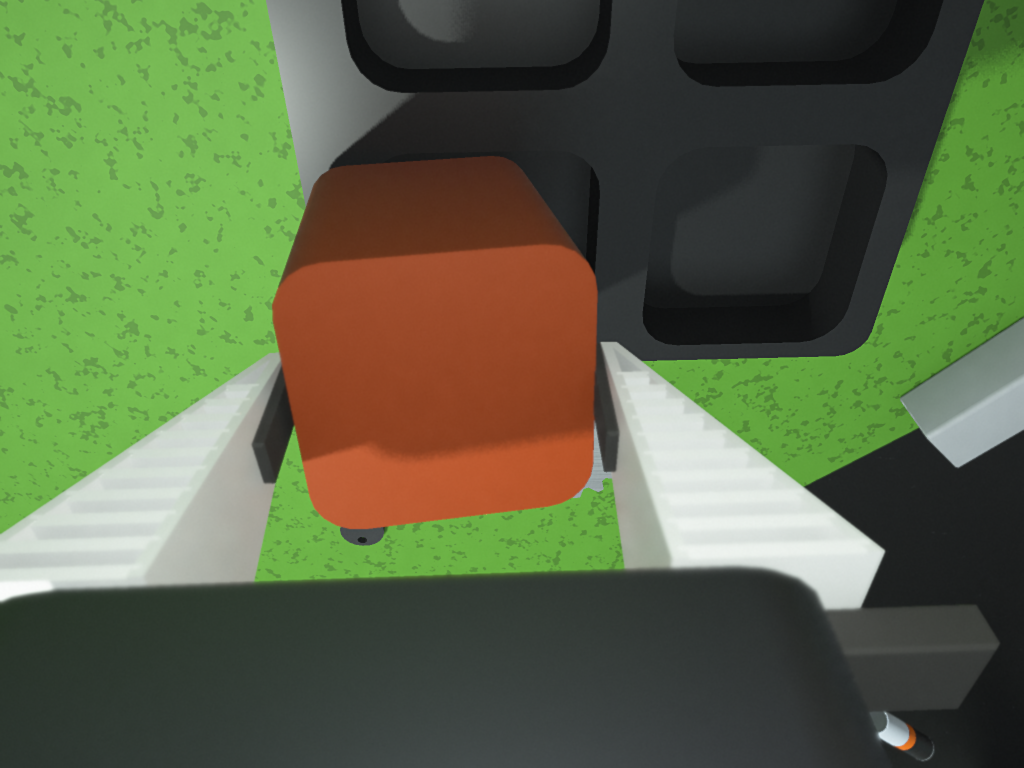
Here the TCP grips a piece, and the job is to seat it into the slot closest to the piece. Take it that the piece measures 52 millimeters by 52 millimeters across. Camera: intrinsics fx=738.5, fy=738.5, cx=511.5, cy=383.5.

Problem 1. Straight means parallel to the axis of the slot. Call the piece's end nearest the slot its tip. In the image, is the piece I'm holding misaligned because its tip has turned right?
No

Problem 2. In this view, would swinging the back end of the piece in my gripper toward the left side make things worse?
No

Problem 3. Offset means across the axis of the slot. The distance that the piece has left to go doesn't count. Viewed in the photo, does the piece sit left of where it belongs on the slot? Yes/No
Yes

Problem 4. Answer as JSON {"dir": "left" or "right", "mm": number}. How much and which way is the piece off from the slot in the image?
{"dir": "left", "mm": 15}

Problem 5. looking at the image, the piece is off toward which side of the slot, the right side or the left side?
the left side

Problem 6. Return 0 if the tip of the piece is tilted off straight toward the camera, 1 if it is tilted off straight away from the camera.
1

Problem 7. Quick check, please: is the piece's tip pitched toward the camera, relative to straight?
No
